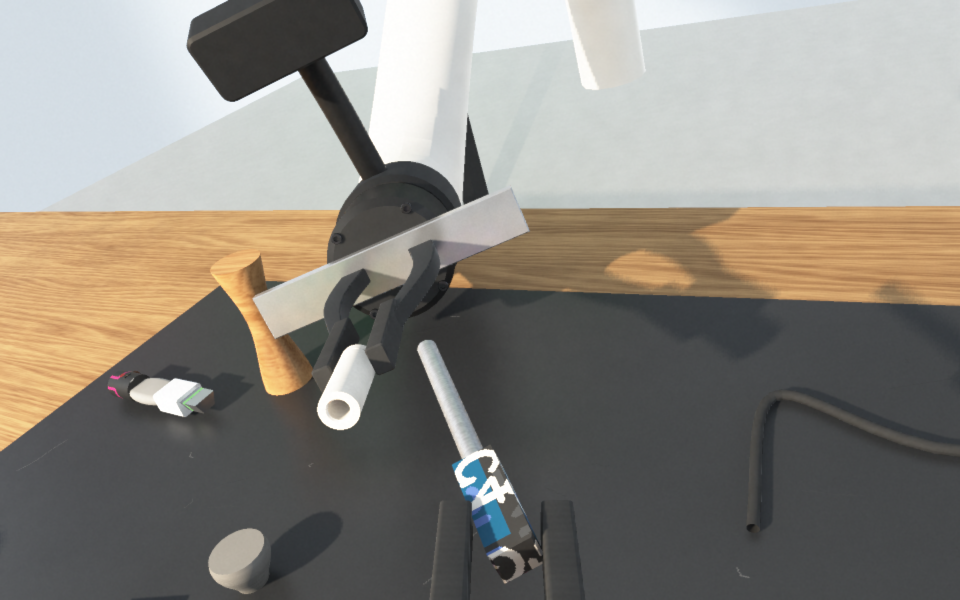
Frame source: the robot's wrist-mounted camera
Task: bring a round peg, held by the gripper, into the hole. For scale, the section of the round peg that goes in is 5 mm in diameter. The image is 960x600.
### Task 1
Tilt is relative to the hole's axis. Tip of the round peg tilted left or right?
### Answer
Left
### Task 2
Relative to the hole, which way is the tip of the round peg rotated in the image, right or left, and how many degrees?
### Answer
Left, 20 degrees
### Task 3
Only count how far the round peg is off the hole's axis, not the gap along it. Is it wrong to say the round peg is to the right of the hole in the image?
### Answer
No
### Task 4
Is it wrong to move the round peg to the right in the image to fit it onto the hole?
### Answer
Yes
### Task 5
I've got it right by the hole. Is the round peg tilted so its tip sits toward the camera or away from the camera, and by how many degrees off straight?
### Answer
Tip toward the camera, 3°
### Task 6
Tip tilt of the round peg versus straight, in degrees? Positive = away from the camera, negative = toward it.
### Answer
-3°
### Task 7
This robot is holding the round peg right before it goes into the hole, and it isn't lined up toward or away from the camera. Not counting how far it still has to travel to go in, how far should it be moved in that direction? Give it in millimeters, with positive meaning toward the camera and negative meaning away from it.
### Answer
-26.5 mm
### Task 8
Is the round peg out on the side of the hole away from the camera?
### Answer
No
